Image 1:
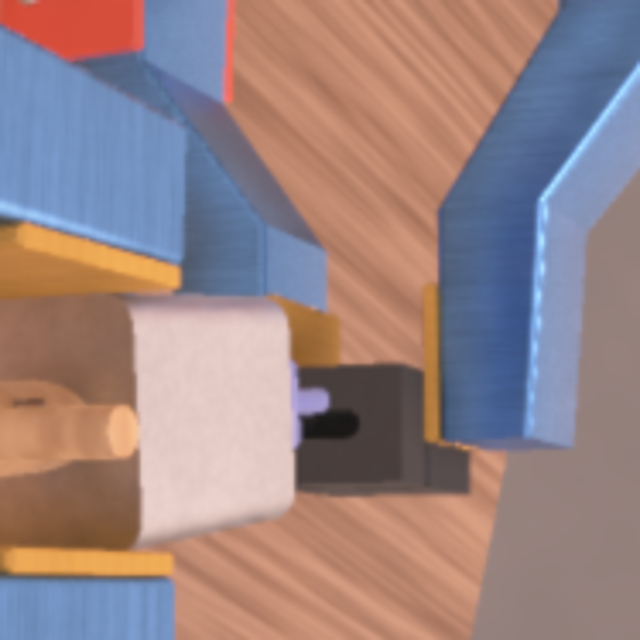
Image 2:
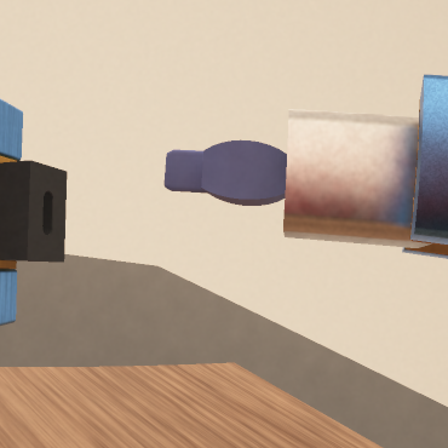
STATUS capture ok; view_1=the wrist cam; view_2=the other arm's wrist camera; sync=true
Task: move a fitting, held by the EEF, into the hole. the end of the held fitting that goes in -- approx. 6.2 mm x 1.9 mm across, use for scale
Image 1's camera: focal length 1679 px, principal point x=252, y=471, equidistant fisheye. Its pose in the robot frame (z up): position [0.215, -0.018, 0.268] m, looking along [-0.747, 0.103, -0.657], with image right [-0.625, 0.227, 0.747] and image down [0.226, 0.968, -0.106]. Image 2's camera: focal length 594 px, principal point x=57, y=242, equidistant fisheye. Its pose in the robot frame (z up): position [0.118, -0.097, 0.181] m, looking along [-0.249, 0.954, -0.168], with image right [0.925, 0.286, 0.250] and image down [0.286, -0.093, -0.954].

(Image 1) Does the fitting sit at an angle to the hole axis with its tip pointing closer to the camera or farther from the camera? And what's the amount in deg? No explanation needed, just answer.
2° closer
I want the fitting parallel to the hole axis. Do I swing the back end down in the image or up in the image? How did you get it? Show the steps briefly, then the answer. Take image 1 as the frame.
Tip at x=300, y=400
30 mm back along its center line: x=100, y=419
If it were straight, that would be at x=125, y=354
The difference has a component of 69.4 px down in the image
At about 14.99 px/mm, that's 69.4 / 14.99 = 4.6 mm
Its back end leans asin(4.6 / 30) = 9° that way, so its tip points up in the image
So: up
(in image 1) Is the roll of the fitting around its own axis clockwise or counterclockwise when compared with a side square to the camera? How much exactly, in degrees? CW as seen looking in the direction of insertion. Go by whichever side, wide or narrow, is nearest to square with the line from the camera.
3° clockwise
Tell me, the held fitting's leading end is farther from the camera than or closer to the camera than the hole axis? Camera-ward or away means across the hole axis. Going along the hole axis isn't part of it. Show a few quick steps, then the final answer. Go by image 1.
Image 1: tip at x=300, y=400, hole at x=323, y=424
Image 2: tip at x=166, y=169, hole at x=48, y=213
Let g be the gap along the axis, d the offset away from image 1's camera, and s the offset downward in image 1
s ≈ -1.5 mm
In image 1 it looks 2.3 mm out along the axis: 0.38 g + 0.92 d + 0.01 s = 2.3
In image 2 it looks 17.6 mm out along the axis: 0.85 g - 0.19 d + 0.49 s = 17.6
Solving: g = 20.3 mm, d = -5.9 mm
So: closer
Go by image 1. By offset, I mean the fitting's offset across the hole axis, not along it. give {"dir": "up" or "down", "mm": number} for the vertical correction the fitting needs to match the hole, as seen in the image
{"dir": "down", "mm": 1.5}
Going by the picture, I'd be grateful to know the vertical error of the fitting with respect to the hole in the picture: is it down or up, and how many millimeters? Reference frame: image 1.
Up, 1.5 mm
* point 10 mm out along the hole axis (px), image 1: x=282, y=414
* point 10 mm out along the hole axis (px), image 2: x=103, y=211
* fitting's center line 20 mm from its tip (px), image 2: x=302, y=177
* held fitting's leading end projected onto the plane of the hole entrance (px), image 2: x=49, y=176
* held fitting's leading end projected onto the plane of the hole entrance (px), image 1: x=383, y=422
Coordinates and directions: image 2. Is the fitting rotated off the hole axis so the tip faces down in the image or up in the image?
up
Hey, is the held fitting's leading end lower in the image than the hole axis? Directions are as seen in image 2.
no
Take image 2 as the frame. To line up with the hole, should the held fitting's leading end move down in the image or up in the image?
down
